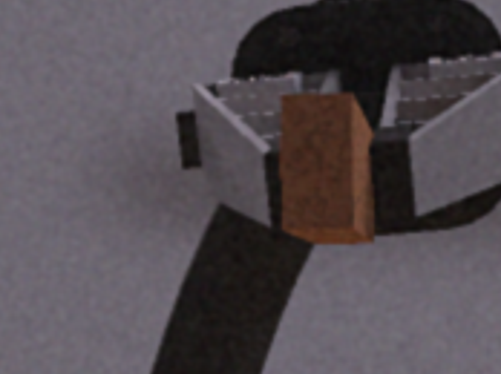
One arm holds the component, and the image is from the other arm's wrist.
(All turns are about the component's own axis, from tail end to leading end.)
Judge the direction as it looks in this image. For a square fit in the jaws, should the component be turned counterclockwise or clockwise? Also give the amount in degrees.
4° counterclockwise

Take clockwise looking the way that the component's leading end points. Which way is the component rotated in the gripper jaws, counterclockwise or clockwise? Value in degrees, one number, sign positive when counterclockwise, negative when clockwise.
4
